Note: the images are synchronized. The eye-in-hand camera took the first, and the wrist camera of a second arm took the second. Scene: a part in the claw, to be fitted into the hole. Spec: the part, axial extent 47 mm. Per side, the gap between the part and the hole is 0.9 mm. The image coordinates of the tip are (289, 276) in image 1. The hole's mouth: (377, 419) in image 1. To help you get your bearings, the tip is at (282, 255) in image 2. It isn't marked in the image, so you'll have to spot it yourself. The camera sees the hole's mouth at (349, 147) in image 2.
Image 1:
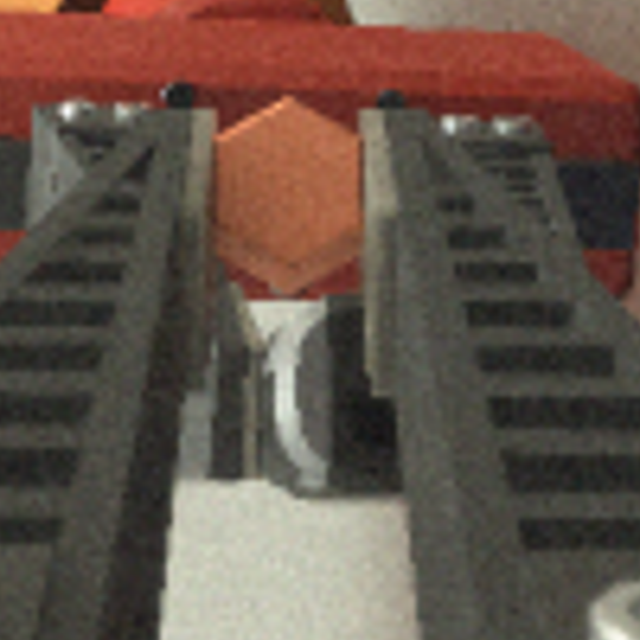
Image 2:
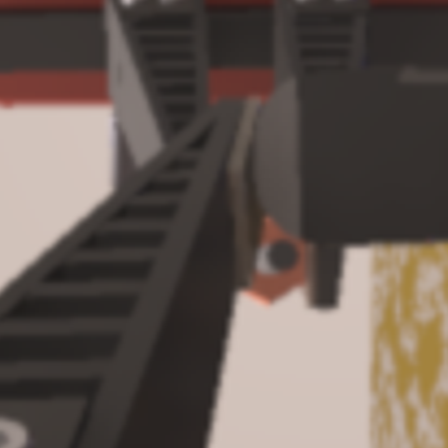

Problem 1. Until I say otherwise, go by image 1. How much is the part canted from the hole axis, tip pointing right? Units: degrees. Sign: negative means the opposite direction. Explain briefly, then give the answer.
Tip at (289, 276)
30 mm back along its center line: (289, 220)
If it were straight, that would be at (340, 226)
The difference has a component of 50.9 px left
At about 11.12 px/mm, that's 50.9 / 11.12 = 4.6 mm
Its rear end leans asin(4.6 / 30) = 9° that way, so its tip points right
=> +9
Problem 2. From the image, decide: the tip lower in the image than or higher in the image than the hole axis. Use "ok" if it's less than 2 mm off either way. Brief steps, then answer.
Tip at (289, 276), hole at (377, 419)
Gap along the axis ≈ 2.3 mm
Pushed straight in, it lands at (285, 279)
Its miss has a component of 138.9 px toward the top of the picture
Scale that way ≈ 9.75 px/mm
Offset = 138.9 / 9.75 = 14.2 mm
=> higher
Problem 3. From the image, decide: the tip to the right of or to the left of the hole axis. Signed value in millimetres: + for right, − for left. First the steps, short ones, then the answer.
Tip at (289, 276), hole at (377, 419)
Gap along the axis ≈ 2.3 mm
Pushed straight in, it lands at (285, 279)
Its miss has a component of 89.9 px left
Scale that way ≈ 9.55 px/mm
Offset = 89.9 / 9.55 = 9.4 mm
=> -9.4
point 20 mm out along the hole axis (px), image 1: (419, 402)
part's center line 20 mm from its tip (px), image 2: (273, 258)
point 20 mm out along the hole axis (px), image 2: (353, 158)
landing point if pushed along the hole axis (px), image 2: (281, 255)
